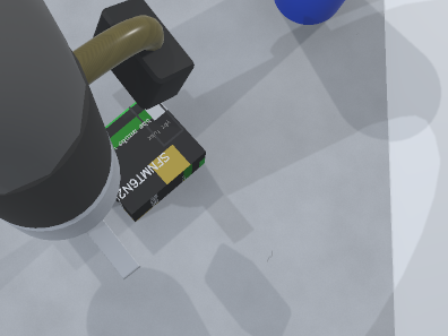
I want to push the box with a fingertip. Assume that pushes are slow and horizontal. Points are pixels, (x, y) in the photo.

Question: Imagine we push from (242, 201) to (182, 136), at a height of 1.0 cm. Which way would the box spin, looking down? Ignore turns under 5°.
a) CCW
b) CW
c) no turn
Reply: a
